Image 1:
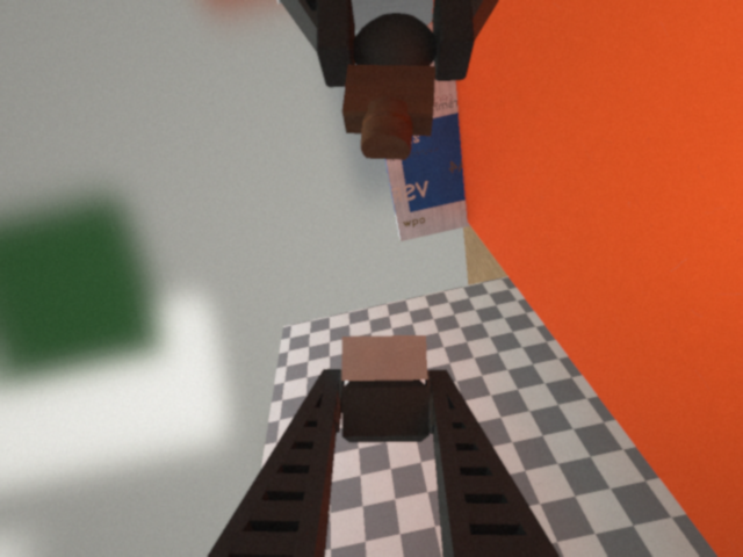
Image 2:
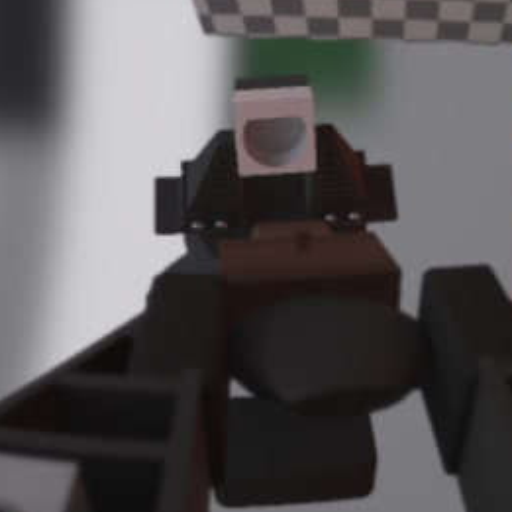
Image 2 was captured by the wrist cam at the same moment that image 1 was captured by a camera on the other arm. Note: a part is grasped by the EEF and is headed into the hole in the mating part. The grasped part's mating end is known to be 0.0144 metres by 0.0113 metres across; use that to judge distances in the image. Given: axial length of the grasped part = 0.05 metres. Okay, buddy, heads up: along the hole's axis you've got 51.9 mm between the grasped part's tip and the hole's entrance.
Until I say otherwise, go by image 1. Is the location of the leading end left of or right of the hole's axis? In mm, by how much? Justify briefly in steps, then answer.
Leading end at [385, 150], hole at [383, 337]
Gap along the axis ≈ 51.9 mm
Pushed straight in, it lands at [388, 337]
Its miss has a component of 5.6 px right
Scale that way ≈ 3.89 px/mm
Offset = 5.6 / 3.89 = 1.4 mm
Answer: 1.4 mm right

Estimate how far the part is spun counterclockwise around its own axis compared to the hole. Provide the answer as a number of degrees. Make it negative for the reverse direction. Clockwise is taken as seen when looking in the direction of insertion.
-3

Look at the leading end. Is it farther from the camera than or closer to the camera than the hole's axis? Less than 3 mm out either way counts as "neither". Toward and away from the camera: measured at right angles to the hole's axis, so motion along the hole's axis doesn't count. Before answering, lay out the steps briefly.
Image 1: leading end at [385, 150], hole at [383, 337]
Image 2: leading end at [290, 242], hole at [275, 137]
Let g be the gap along the axis, d the offset away from image 1's camera, and s the offset to the right in image 1
s ≈ 1.4 mm
In image 1 it looks 51.9 mm out along the axis: 1.0 g - 0.05 d = 51.9
In image 2 it looks 18.9 mm out along the axis: 0.34 g - 0.94 d + 0.02 s = 18.9
Solving: g = 51.8 mm, d = -1.3 mm
Answer: neither

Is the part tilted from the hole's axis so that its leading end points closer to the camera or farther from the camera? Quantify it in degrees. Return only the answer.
8° closer
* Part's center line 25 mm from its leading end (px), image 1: [391, 80]
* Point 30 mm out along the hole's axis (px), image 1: [381, 227]
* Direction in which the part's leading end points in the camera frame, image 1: [-0.08, 0.95, -0.32]
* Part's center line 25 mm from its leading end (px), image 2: [312, 304]
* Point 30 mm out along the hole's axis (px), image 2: [278, 186]
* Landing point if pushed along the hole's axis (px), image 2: [281, 141]

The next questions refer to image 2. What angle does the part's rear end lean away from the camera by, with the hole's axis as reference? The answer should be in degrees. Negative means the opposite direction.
-8

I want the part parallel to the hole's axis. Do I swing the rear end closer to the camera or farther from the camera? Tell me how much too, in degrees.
8° farther
